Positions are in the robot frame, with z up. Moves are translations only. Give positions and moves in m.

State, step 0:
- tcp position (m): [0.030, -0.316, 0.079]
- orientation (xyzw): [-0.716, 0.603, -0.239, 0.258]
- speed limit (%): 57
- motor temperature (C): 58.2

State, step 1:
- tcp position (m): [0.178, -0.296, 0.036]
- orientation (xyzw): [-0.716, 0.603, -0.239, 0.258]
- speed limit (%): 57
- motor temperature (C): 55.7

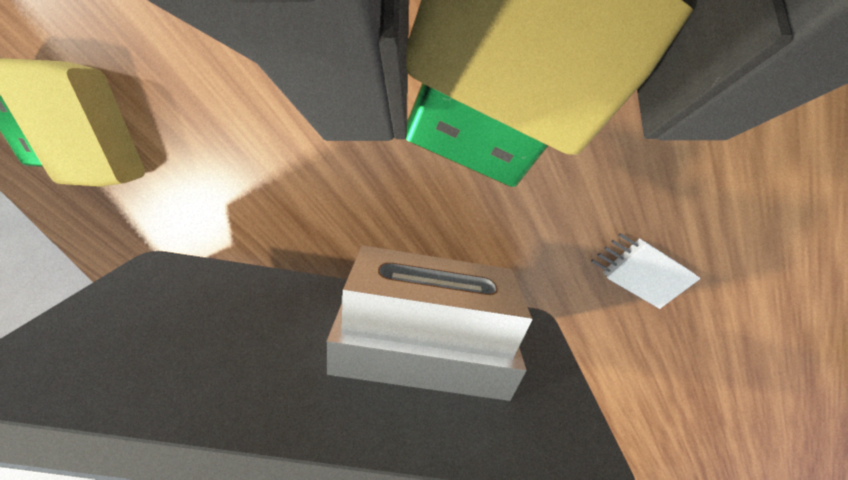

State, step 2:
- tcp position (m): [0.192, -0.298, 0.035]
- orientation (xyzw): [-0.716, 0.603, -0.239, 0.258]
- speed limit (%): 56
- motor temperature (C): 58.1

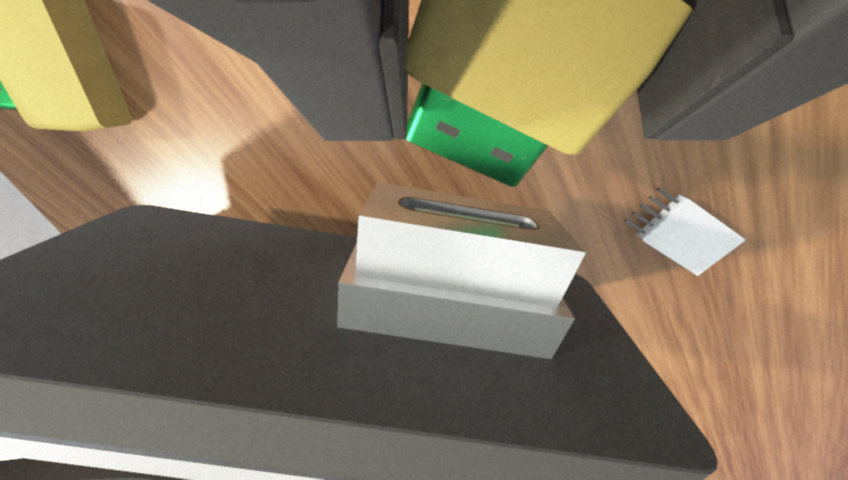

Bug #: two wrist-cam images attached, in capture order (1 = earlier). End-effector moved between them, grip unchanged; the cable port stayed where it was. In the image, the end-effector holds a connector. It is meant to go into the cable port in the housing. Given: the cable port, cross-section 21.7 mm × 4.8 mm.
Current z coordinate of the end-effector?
0.035

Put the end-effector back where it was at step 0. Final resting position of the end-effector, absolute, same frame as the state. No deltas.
[0.030, -0.316, 0.079]
